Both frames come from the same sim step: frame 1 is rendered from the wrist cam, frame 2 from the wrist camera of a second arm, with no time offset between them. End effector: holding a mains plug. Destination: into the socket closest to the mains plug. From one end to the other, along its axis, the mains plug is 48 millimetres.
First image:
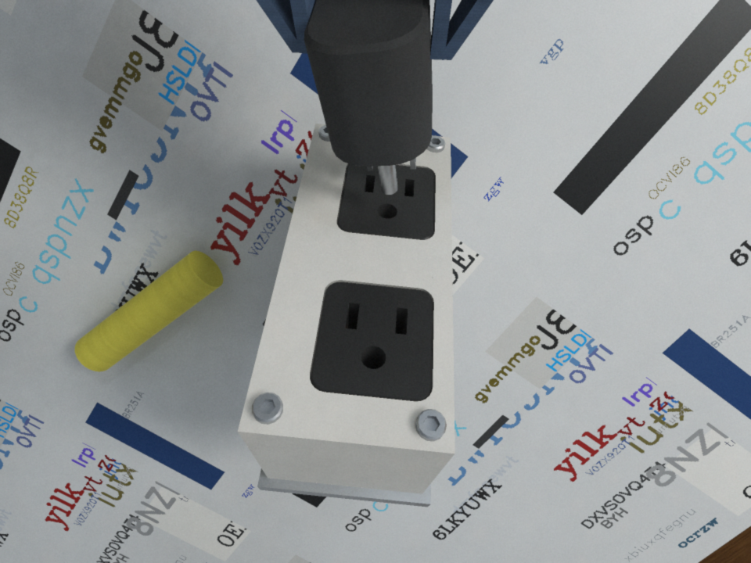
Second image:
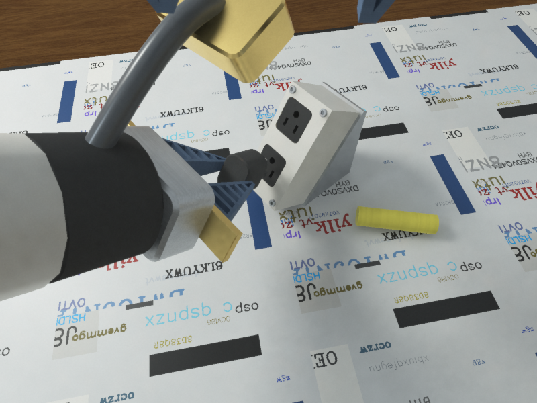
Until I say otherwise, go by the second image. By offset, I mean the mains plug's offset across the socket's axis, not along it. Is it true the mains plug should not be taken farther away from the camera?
No
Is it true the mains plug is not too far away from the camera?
Yes
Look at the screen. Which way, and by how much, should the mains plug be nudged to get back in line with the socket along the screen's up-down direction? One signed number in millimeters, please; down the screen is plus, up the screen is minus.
+0.7 mm
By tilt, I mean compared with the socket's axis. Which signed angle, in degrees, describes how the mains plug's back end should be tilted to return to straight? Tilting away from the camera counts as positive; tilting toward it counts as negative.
+8°
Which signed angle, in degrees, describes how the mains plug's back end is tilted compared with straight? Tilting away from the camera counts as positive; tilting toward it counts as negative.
-8°
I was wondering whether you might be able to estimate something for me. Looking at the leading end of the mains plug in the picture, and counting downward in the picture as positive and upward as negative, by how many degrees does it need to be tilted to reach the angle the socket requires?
+7°
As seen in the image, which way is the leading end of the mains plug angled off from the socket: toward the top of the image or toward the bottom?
top
